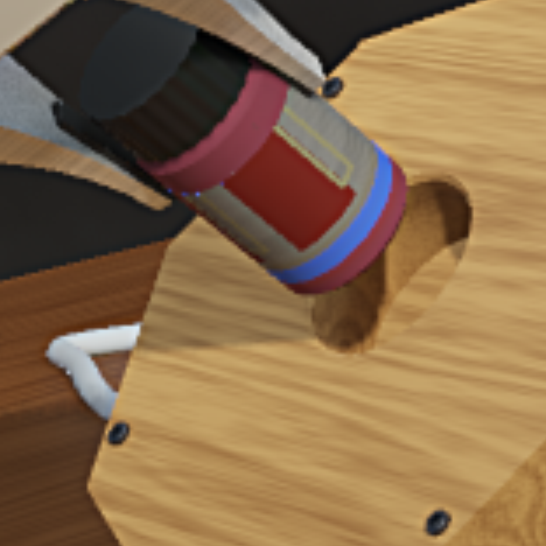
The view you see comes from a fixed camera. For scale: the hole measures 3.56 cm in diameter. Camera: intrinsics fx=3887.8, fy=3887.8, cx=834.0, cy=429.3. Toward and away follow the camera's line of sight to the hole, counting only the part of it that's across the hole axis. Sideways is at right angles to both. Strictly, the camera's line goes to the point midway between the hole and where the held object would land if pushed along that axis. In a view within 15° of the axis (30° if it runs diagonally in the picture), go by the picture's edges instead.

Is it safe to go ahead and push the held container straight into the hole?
Yes. It's lined up and straight, so slide it straight in.
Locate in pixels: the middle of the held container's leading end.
(350, 233)
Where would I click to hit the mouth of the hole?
(386, 263)
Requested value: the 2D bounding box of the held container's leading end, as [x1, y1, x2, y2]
[297, 174, 405, 292]
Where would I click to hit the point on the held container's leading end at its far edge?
(322, 209)
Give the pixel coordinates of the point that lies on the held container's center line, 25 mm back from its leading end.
(251, 148)
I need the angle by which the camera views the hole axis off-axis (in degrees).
58
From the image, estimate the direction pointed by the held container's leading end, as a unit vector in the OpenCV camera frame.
[0.58, 0.53, 0.63]
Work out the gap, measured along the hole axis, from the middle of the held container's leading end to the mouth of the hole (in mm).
10
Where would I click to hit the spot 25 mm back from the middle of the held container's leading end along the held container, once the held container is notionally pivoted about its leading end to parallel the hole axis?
(251, 149)
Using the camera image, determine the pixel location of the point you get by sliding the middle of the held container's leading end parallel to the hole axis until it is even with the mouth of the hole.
(391, 266)
